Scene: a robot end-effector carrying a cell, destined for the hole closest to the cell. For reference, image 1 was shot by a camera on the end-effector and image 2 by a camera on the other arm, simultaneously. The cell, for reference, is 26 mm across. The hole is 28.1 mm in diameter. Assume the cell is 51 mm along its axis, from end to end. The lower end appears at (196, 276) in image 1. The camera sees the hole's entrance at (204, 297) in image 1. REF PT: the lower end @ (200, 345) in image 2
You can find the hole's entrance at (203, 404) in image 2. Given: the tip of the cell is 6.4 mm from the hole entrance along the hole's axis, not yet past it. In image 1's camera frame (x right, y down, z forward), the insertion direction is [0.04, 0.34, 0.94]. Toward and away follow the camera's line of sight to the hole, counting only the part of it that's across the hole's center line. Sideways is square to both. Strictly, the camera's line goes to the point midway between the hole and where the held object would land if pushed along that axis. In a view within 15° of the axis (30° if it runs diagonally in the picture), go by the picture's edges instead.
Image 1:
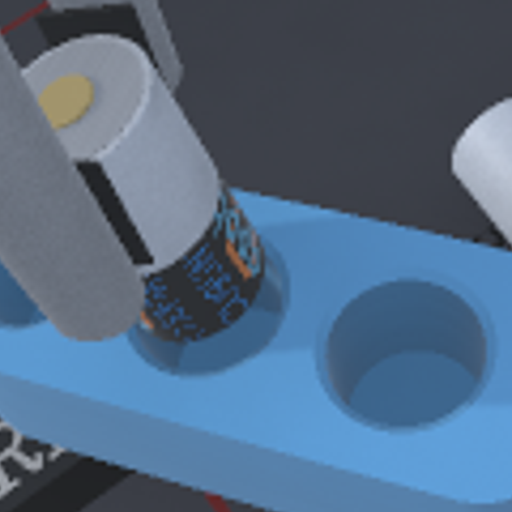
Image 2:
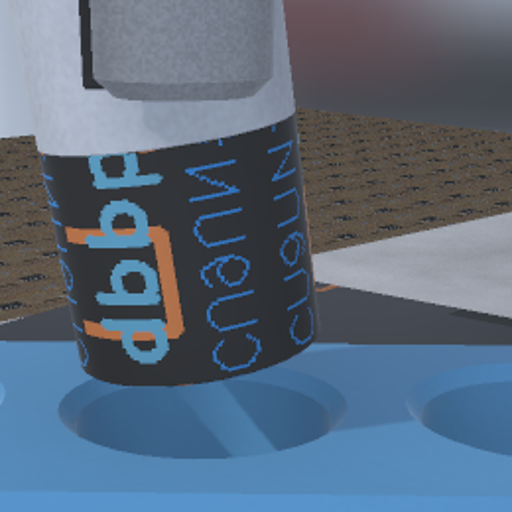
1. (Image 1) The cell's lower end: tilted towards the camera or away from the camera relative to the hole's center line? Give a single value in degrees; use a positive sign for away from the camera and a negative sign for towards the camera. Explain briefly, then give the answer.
If it were straight, the cell would be seen about 32° from end-on
It's seen about 38° from end-on
Its top leans 38 - 32 = 6° away from the camera, so its lower end points towards the camera
=> -6
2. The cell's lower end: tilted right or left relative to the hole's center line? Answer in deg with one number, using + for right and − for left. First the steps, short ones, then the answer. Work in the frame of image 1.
Lower end at (196, 276)
50 mm back along its center line: (66, 104)
If it were straight, that would be at (109, 103)
The difference has a component of 39.5 px left
At about 7.3 px/mm, that's 39.5 / 7.3 = 5.4 mm
Its top leans asin(5.4 / 50) = 6° that way, so its lower end points right
=> 6
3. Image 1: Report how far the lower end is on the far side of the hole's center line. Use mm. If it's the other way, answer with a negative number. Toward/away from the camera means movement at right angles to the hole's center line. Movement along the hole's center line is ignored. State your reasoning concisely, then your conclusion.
Image 1: lower end at (196, 276), hole at (204, 297)
Image 2: lower end at (200, 345), hole at (203, 404)
Let g be the gap along the axis, d the offset away from image 1's camera, and s the offset to the right in image 1
s ≈ 0.3 mm
In image 1 it looks 3.9 mm out along the axis: 0.52 g + 0.86 d = 3.9
In image 2 it looks 6.3 mm out along the axis: 0.94 g + 0.25 d + 0.23 s = 6.3
Solving: g = 6.5 mm, d = 0.6 mm
=> 0.6
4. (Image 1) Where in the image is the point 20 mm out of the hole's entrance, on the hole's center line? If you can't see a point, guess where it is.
(176, 241)
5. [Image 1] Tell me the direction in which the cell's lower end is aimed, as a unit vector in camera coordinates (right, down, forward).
[0.17, 0.36, 0.92]
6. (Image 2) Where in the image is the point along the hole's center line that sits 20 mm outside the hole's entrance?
(201, 220)
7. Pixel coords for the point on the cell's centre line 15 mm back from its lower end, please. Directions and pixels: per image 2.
(178, 207)
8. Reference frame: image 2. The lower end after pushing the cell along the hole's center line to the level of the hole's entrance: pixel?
(201, 401)
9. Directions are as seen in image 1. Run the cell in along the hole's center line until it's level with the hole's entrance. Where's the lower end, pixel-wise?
(204, 293)
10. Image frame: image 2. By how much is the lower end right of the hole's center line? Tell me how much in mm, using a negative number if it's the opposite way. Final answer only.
-0.2
